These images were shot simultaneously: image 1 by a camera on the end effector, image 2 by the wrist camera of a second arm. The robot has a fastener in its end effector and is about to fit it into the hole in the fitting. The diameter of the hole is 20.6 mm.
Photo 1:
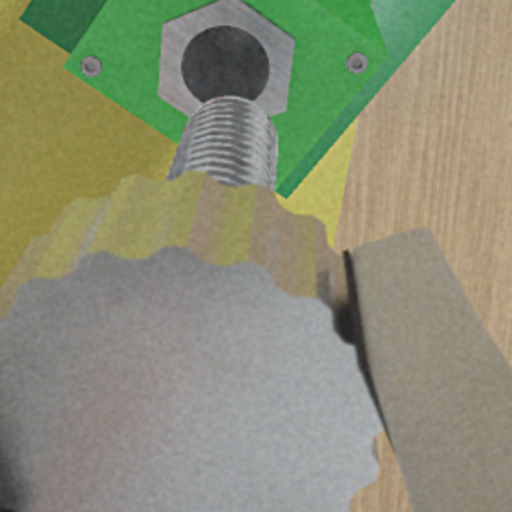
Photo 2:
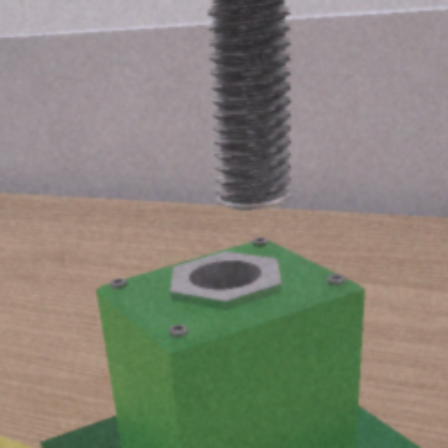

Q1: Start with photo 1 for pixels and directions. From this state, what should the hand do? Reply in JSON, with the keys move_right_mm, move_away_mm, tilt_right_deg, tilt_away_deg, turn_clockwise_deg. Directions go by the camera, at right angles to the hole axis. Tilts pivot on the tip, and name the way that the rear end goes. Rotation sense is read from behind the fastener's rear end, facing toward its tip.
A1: {"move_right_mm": -4.8, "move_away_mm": -7.2, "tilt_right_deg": 0, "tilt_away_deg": 0, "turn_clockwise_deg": 0}

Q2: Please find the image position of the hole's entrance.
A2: [225, 68]

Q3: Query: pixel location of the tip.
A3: [231, 137]

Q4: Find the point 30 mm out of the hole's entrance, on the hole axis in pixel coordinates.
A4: [211, 118]

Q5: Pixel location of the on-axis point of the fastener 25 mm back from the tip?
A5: [219, 195]

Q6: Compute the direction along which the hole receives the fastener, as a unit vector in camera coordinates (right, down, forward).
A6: [0.01, -0.35, 0.94]

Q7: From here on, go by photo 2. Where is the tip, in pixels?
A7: [253, 198]

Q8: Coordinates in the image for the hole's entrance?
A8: [225, 274]

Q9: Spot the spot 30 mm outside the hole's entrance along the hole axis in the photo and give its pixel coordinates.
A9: [218, 166]

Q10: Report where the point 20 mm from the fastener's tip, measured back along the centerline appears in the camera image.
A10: [251, 119]

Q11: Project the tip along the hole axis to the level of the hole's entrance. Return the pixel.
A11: [255, 273]

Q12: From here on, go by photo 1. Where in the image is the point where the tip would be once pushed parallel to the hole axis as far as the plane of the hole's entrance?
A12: [238, 101]
